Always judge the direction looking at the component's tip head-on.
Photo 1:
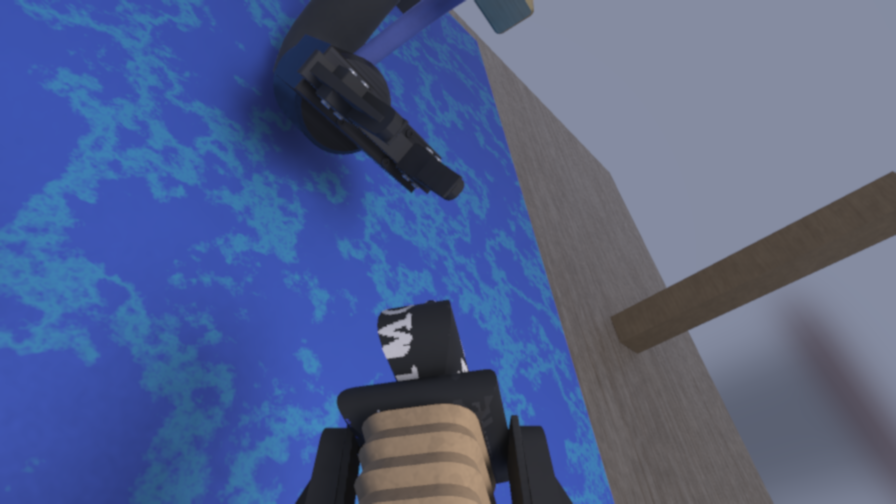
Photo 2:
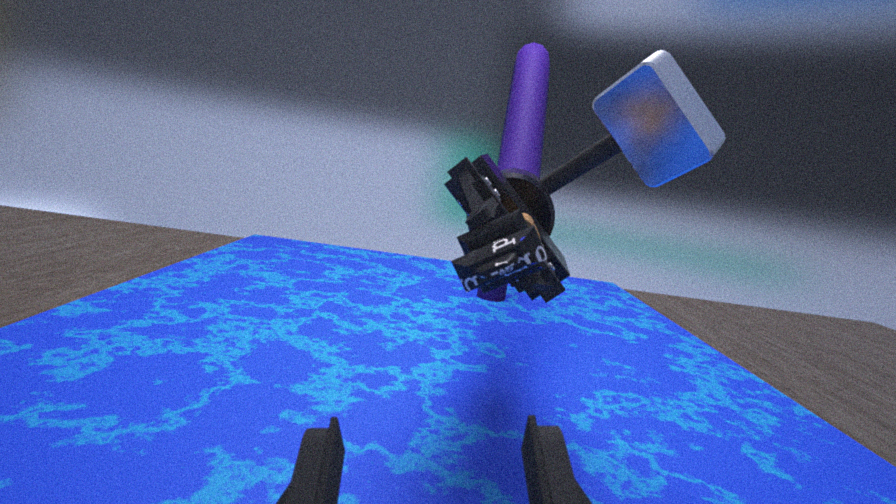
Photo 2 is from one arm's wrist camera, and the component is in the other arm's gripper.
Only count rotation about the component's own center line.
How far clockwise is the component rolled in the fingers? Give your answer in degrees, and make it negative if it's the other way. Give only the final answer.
12

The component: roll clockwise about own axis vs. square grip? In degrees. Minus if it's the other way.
12

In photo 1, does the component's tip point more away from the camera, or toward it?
away
